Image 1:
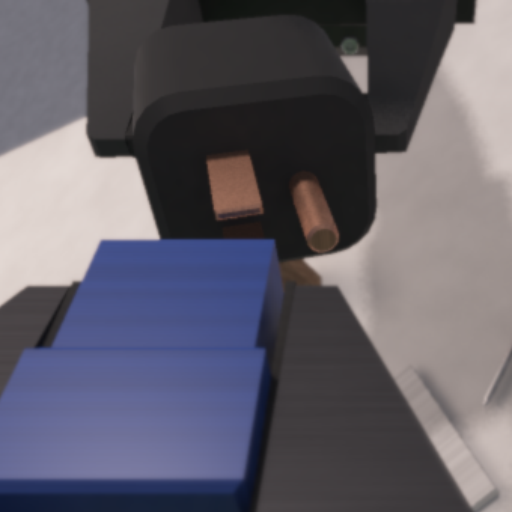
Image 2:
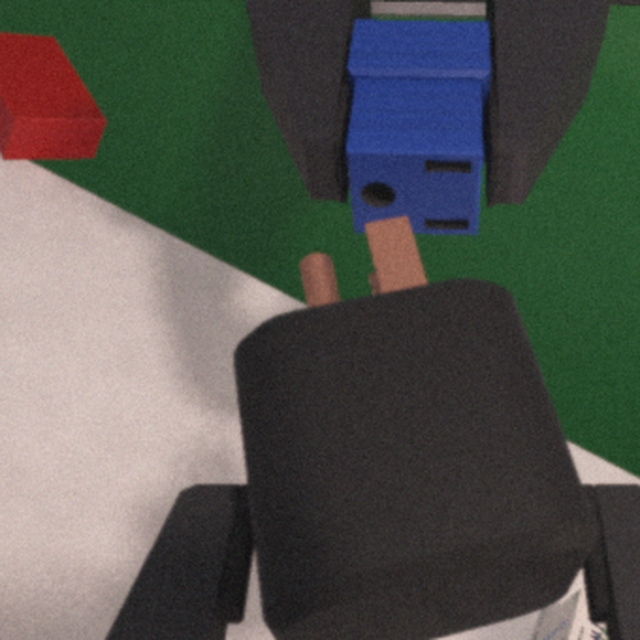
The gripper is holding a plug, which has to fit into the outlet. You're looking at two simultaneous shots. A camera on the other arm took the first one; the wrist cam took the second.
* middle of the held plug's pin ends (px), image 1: x=283, y=246
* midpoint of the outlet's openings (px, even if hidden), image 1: x=204, y=292
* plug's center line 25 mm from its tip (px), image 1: x=261, y=166
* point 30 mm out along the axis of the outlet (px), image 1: x=240, y=162
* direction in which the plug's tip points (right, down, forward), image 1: [0.27, 0.66, -0.70]
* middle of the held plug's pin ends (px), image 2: x=353, y=253
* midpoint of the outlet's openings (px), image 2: x=414, y=195
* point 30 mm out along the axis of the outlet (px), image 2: x=405, y=351
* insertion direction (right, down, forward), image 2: [0.03, -0.73, 0.68]
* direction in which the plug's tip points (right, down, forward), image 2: [-0.24, -0.78, 0.58]
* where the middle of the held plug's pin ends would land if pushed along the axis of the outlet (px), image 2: x=360, y=201
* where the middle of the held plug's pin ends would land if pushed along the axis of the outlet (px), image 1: x=274, y=301

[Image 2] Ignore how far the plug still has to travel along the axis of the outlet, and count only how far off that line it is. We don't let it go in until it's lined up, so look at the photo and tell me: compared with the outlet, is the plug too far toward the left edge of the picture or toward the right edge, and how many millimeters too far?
Toward the left edge, 9 mm

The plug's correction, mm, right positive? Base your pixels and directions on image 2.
9 mm

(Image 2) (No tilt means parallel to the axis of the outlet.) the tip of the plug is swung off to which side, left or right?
left

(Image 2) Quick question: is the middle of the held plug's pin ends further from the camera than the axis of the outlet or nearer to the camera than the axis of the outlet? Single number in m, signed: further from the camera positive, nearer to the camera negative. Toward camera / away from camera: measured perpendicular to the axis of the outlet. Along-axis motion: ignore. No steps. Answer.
0.002

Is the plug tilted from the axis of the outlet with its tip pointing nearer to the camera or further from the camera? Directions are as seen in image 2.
nearer
